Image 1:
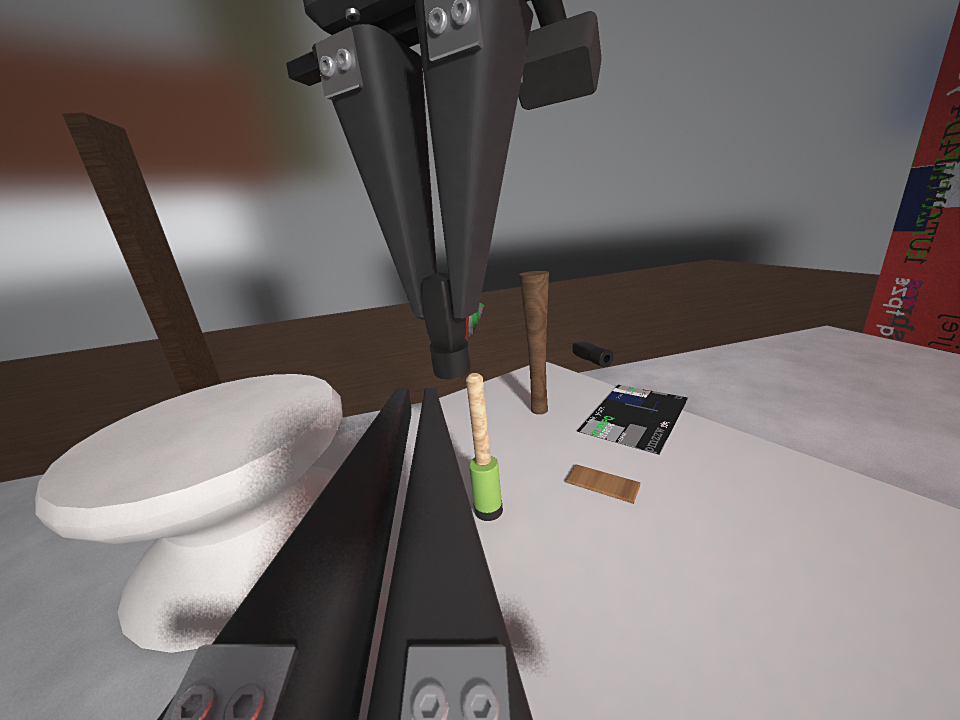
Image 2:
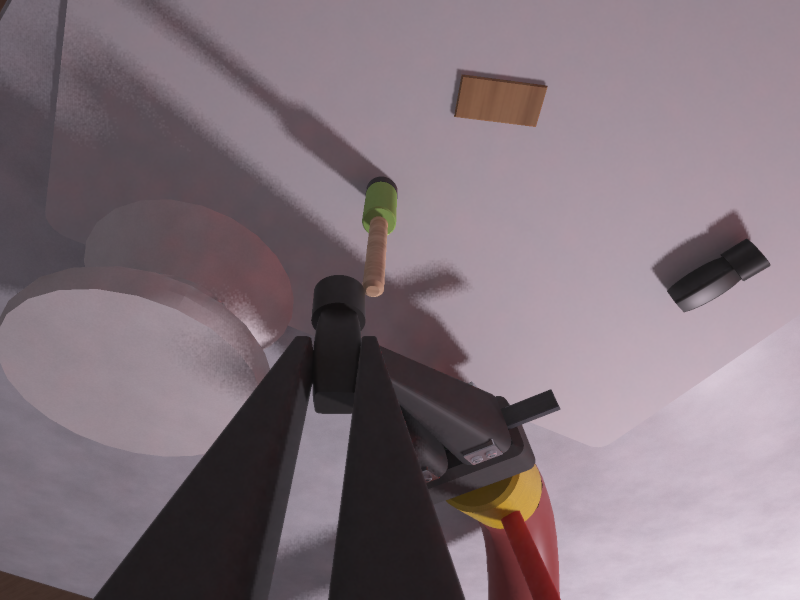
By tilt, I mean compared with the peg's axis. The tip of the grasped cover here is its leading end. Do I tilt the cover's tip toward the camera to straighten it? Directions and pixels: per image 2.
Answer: No.
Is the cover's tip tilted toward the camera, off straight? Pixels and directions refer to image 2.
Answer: Yes.
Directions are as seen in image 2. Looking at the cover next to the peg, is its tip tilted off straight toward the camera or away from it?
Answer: Its tip is tilted off toward the camera.
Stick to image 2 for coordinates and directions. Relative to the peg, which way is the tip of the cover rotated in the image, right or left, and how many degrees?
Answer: Left, 5 degrees
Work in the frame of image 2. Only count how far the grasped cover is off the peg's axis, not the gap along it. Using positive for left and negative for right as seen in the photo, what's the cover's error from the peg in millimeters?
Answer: +11.5 mm
